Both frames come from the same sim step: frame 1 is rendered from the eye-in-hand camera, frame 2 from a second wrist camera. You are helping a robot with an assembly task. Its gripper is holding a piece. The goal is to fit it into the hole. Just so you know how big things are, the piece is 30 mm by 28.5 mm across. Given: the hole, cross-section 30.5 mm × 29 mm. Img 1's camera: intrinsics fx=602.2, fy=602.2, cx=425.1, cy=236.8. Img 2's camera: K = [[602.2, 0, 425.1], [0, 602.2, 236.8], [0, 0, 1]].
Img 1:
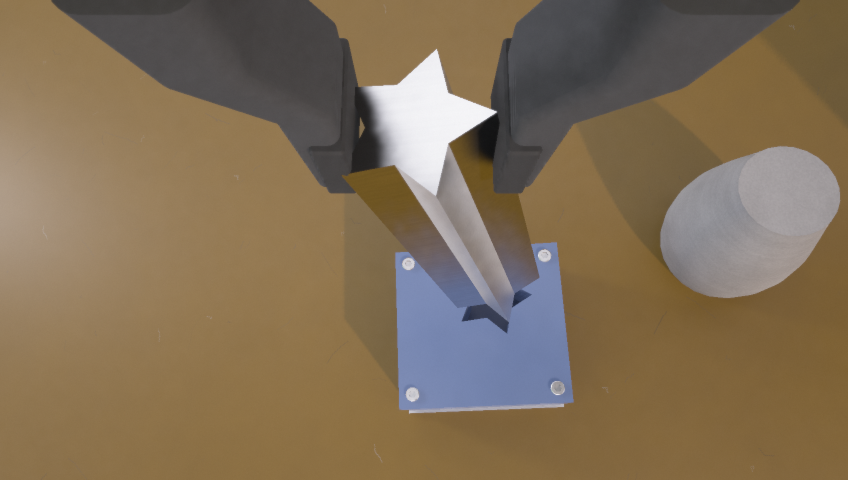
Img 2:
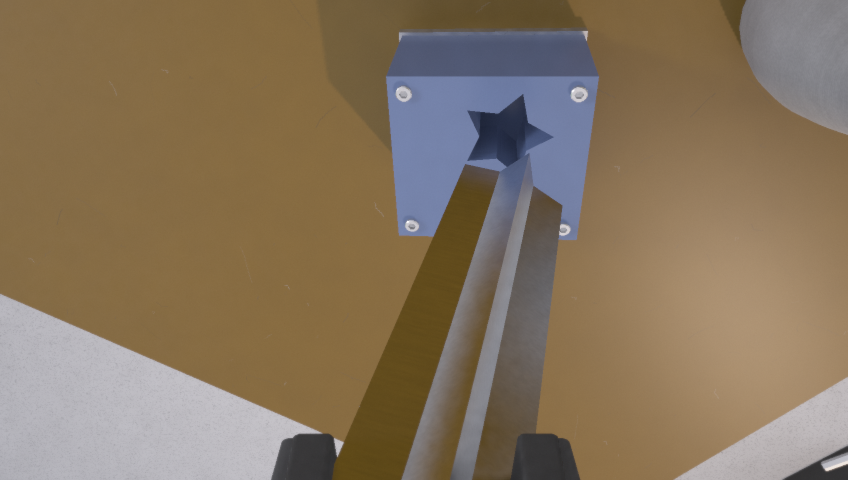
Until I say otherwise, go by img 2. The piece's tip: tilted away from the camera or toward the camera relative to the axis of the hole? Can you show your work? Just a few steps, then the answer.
If it were straight, the piece would be seen about 33° from end-on
It's seen about 30° from end-on
Its rear end leans 33 - 30 = 3° toward the camera, so its tip points away from the camera
Final answer: Away
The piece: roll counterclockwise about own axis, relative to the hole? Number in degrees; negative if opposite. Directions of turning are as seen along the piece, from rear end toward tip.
-2
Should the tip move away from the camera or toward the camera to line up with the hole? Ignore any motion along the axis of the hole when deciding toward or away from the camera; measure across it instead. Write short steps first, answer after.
Tip at (507, 198), hole at (505, 136)
Gap along the axis ≈ 36.4 mm
Pushed straight in, it lands at (505, 139)
Its miss has a component of 3.0 px away from the camera
Scale that way ≈ 2.69 px/mm
Offset = 3.0 / 2.69 = 1.1 mm
Final answer: Toward
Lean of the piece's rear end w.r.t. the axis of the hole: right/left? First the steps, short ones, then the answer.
Tip at (507, 198)
50 mm back along its center line: (477, 306)
If it were straight, that would be at (509, 320)
The difference has a component of 32.1 px left
At about 4.55 px/mm, that's 32.1 / 4.55 = 7.1 mm
Its rear end leans asin(7.1 / 50) = 8° that way, so its tip points right
Final answer: Left
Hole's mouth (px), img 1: (492, 296)
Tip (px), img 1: (493, 280)
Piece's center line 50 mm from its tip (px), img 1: (467, 231)
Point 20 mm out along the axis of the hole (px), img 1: (492, 286)
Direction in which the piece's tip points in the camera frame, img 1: [0.24, 0.33, 0.91]
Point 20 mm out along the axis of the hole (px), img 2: (506, 166)
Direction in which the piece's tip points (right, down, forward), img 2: [0.24, -0.53, 0.81]
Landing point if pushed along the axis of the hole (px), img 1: (492, 299)
